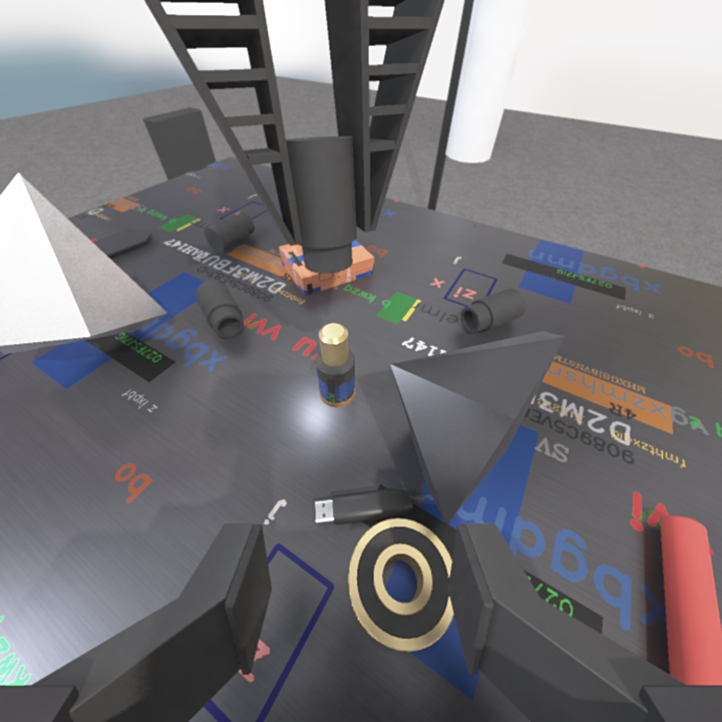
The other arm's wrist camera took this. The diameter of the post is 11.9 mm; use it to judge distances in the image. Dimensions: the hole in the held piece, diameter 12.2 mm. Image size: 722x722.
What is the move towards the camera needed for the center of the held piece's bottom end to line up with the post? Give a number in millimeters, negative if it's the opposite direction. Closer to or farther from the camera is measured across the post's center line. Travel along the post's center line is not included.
-0.1
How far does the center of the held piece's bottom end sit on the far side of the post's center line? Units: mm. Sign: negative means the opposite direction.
-0.1
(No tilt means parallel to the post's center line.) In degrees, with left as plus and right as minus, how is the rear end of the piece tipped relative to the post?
+2°
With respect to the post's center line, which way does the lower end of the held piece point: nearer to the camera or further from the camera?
Nearer
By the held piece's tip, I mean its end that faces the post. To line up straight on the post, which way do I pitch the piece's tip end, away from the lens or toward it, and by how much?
Away from the lens, 13°
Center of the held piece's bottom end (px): (328, 264)
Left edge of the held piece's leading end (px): (304, 266)
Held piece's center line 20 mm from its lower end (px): (321, 197)
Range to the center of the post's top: 12.9 cm
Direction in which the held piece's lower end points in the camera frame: [0.04, 0.79, 0.61]
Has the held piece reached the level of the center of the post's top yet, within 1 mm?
No
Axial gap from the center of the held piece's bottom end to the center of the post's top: 30.7 mm
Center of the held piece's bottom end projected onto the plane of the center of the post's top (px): (333, 330)
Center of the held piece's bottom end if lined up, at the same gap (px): (328, 264)
